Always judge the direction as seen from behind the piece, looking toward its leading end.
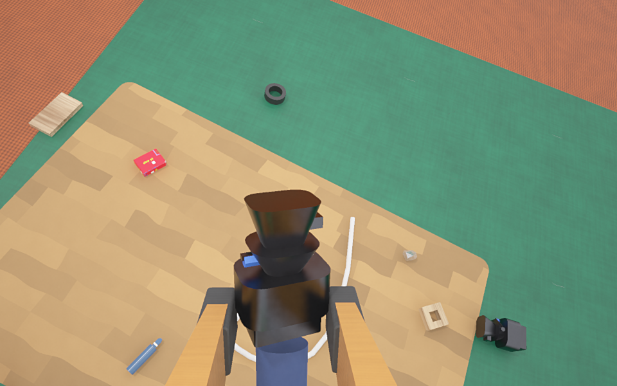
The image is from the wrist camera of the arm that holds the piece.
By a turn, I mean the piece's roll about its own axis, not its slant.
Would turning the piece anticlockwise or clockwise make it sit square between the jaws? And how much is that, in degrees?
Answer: 19.4 degrees clockwise
